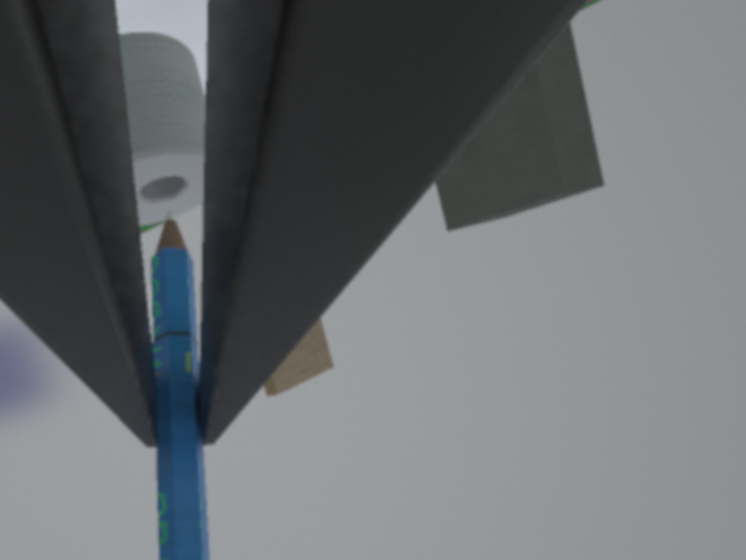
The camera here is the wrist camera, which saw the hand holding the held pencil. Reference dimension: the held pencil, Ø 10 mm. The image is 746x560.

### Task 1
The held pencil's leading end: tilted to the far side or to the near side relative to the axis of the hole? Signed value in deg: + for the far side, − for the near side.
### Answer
15
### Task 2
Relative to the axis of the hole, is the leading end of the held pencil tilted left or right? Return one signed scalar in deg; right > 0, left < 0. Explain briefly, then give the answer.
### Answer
Leading end at (170, 211)
50 mm back along its center line: (178, 410)
If it were straight, that would be at (220, 415)
The difference has a component of 38.1 px left
At about 4.59 px/mm, that's 38.1 / 4.59 = 8.3 mm
Its rear end leans asin(8.3 / 50) = 10° that way, so its leading end points right
Final answer: 10
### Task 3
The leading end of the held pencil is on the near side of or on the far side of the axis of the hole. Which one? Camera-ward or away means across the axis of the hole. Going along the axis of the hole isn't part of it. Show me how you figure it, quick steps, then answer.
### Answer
Leading end at (170, 211), hole at (163, 190)
Gap along the axis ≈ 11.7 mm
Pushed straight in, it lands at (158, 166)
Its miss has a component of 24.2 px to the near side
Scale that way ≈ 1.93 px/mm
Offset = 24.2 / 1.93 = 12.5 mm
Final answer: Near side
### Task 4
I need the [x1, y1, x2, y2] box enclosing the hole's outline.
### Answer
[140, 177, 186, 201]
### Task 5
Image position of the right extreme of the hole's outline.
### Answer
(186, 183)
